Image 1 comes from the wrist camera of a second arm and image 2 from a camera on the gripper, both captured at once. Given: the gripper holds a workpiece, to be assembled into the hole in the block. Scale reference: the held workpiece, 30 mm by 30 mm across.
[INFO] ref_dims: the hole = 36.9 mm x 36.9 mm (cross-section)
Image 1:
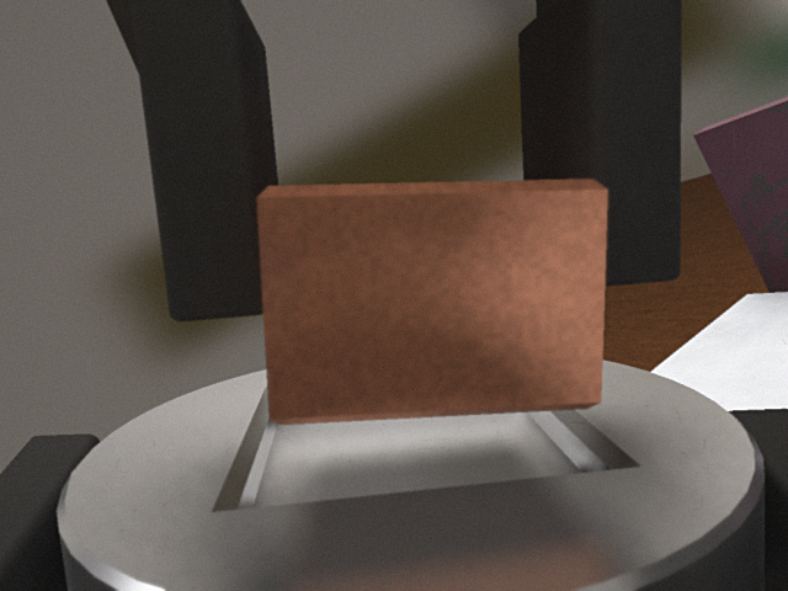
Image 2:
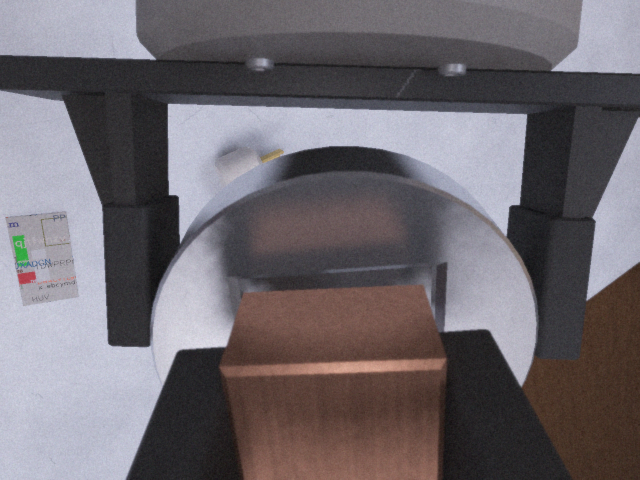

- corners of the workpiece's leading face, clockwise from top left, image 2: (250, 294), (416, 286), (415, 415), (269, 419)
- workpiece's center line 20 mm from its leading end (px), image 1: (415, 193)
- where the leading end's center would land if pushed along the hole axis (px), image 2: (335, 333)
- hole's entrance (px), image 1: (408, 417)
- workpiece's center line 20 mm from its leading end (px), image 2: (337, 446)
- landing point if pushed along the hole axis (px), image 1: (422, 433)

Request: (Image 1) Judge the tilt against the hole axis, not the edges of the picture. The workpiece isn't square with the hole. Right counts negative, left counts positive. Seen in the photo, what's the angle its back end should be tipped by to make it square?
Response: 3°

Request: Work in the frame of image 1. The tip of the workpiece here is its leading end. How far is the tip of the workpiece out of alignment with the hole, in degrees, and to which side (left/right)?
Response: 3 degrees, left
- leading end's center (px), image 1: (418, 372)
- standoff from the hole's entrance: 7 mm
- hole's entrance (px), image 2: (342, 356)
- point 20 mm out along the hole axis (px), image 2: (349, 438)
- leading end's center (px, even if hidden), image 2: (337, 358)
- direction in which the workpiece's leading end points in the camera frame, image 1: [0.02, 0.99, 0.15]

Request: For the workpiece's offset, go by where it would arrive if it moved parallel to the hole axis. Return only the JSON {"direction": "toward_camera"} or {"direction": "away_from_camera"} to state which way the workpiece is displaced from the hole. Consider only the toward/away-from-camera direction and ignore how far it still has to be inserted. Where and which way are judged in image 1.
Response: {"direction": "toward_camera"}

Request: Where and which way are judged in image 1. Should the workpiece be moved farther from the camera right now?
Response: Yes

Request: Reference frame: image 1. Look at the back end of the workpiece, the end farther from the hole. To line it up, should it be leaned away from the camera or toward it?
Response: Away

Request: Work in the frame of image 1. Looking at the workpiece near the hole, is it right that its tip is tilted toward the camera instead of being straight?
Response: No

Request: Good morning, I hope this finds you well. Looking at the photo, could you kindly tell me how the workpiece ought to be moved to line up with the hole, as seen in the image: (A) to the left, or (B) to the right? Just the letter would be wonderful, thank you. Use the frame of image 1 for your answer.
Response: A

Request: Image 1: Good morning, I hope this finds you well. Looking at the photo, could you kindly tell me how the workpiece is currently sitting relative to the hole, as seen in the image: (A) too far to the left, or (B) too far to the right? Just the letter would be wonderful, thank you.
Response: B

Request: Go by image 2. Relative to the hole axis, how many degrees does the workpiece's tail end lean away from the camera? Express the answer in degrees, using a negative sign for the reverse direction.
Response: -2

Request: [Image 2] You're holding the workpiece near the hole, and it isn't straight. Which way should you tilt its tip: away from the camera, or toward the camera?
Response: toward

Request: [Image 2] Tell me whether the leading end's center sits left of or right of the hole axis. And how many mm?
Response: left, 1 mm

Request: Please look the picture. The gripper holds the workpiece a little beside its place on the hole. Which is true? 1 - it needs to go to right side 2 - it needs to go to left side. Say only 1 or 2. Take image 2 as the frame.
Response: 1
